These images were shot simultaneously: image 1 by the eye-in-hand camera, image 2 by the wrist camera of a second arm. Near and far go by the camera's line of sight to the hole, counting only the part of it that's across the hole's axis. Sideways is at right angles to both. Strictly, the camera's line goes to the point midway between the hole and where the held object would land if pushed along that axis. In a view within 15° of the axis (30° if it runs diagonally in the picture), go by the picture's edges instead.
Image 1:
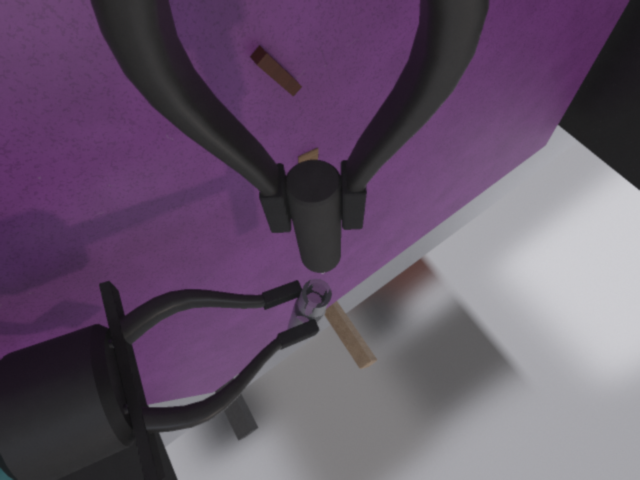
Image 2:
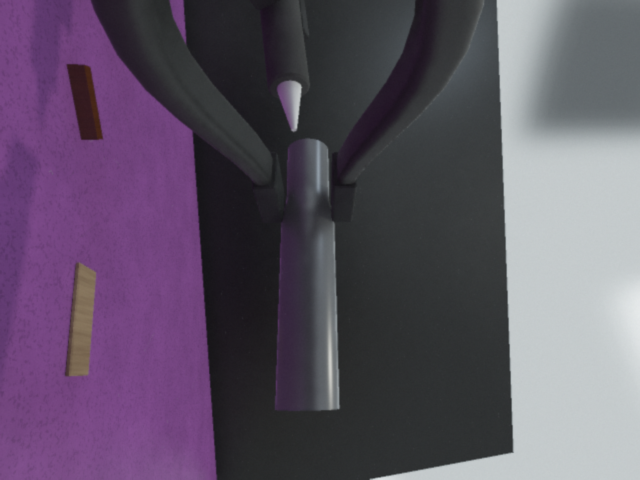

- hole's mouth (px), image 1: [316, 293]
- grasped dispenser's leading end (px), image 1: [322, 271]
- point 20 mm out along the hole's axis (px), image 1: [322, 282]
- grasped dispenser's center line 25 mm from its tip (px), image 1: [320, 252]
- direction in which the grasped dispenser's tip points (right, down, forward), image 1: [0.04, 0.45, 0.89]
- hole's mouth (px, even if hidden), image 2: [308, 151]
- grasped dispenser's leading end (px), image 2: [294, 129]
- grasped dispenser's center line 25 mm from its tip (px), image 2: [288, 83]
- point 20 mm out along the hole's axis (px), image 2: [308, 114]
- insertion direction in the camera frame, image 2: [0.02, 0.92, -0.38]
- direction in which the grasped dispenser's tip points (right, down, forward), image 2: [0.13, 0.97, -0.23]
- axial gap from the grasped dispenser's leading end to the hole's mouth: 15.1 mm
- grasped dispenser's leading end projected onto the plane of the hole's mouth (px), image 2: [293, 157]
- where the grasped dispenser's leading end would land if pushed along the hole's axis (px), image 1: [318, 280]
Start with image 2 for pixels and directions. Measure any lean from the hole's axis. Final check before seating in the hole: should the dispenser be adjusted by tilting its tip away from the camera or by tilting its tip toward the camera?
It should be adjusted by tilting its tip 9° toward the camera.
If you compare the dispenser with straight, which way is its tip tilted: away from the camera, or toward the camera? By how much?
Away from the camera, 9 degrees
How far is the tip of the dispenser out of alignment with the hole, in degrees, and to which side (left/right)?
7 degrees, right
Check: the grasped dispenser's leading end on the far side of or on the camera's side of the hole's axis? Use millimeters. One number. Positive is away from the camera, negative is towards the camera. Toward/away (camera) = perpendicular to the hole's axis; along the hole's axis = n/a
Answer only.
4.7
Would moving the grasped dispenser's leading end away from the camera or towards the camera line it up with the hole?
towards
